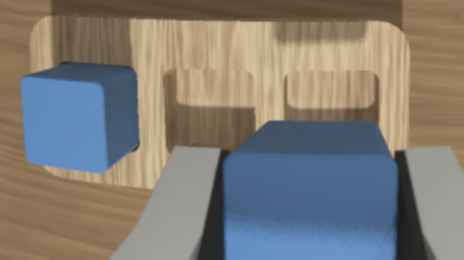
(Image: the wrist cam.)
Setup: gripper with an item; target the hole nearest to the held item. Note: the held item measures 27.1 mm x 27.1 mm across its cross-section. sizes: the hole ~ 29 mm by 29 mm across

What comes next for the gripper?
Swing the item's rear end 2 deg right and 7 deg toward the bottom of the picture, pivoting on its tip. Shift the item 3.0 mm right and 4.2 mm toward the top of the picture. Then push it straight in.
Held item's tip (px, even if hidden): (320, 177)
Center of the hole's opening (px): (331, 117)
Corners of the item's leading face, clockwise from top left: (264, 121), (378, 122), (376, 229), (264, 227)
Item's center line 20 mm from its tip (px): (316, 200)
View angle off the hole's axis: 14 deg

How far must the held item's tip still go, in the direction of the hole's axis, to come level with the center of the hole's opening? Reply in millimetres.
Can't tell exactly from nearly end-on: roughly 39 to 57 mm. A look from the side would settle it.
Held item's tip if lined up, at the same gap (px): (333, 160)
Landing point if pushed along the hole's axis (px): (321, 130)
